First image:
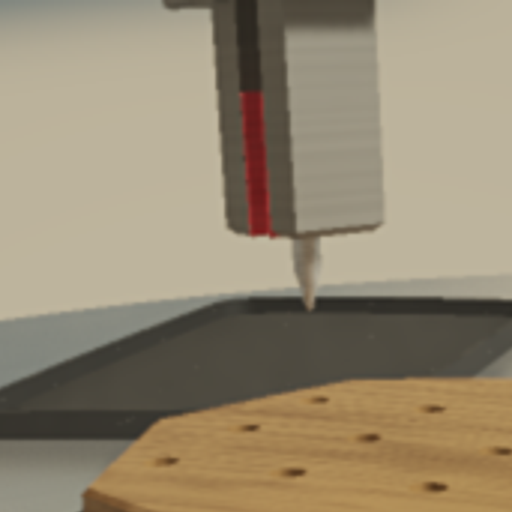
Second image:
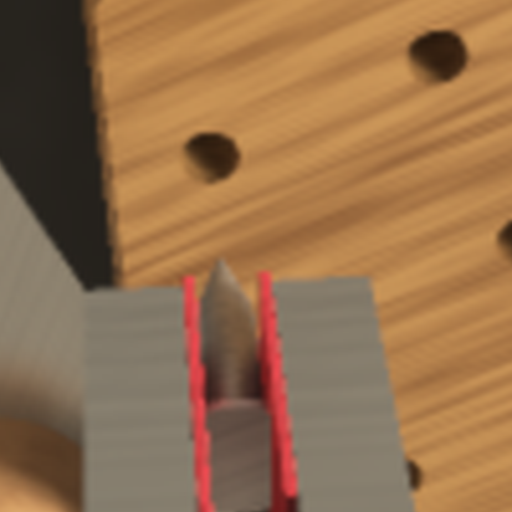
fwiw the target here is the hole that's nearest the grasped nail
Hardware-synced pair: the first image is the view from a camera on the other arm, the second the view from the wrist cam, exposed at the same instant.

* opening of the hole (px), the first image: (314, 400)
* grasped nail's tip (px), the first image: (309, 309)
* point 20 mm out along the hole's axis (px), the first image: (308, 301)
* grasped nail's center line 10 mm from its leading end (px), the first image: (306, 259)
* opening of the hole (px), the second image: (209, 157)
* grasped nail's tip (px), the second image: (219, 262)
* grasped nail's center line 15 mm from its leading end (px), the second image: (228, 360)
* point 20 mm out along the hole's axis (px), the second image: (220, 273)
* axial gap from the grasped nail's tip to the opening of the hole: 18.3 mm
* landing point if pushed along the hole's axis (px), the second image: (209, 157)
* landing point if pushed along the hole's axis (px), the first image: (314, 400)
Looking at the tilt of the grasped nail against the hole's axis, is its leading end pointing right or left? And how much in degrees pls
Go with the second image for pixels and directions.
0°
